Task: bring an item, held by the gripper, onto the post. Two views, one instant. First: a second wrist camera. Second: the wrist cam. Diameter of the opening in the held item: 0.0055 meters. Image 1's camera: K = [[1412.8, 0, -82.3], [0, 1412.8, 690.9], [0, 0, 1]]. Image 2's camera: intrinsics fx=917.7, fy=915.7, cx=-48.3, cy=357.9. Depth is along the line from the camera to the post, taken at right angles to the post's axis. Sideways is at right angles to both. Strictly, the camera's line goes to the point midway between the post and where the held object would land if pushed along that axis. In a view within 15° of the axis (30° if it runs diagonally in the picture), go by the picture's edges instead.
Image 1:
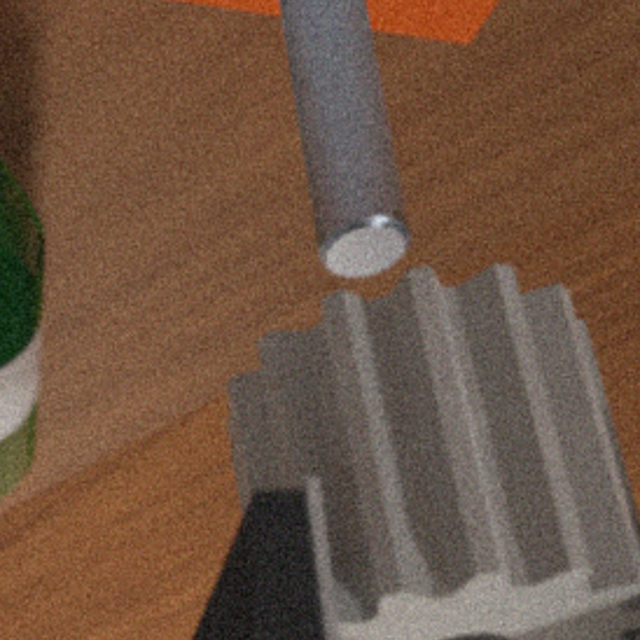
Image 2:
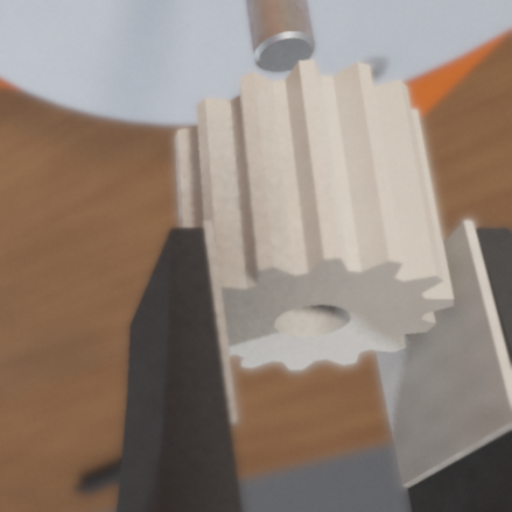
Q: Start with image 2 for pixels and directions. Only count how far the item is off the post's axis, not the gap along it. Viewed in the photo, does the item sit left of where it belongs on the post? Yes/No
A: Yes

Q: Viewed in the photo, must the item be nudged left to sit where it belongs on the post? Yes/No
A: No

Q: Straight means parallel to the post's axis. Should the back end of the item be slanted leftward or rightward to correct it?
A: It should be slanted rightward.

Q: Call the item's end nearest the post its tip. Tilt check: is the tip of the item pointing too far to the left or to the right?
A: right
